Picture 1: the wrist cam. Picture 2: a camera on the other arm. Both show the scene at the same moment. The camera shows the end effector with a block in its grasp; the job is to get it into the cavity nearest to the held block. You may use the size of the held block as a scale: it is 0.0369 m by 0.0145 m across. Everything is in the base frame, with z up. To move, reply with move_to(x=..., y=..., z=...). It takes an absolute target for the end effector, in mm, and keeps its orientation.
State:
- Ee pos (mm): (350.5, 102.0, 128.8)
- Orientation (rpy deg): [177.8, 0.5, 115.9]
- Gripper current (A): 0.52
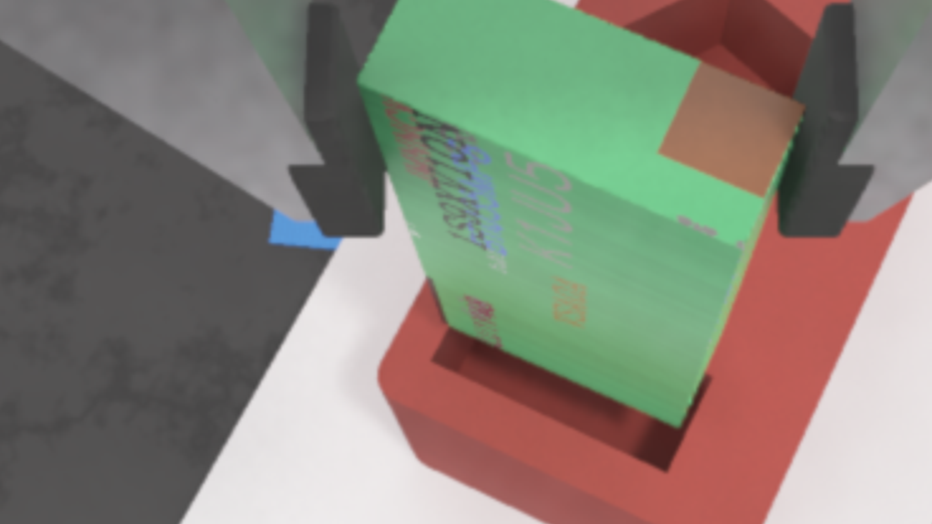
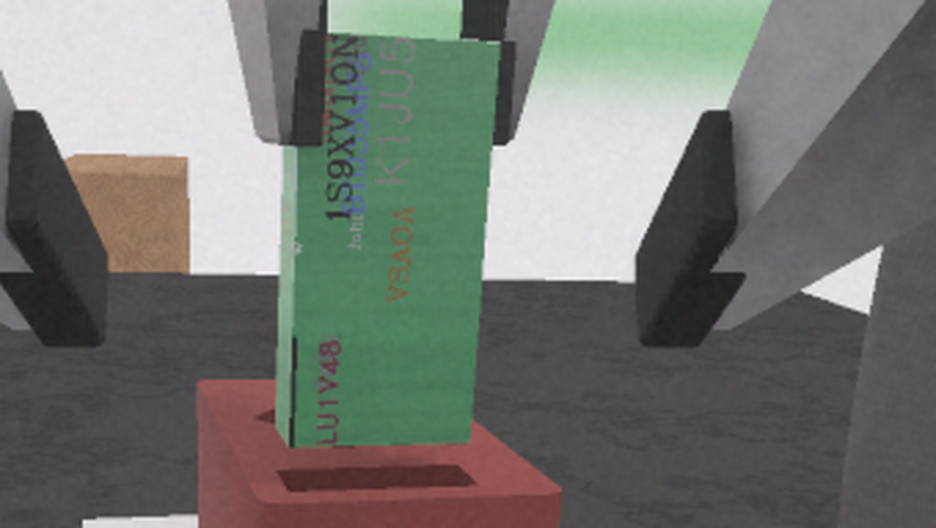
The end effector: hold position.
move_to(x=350.5, y=102.0, z=128.8)
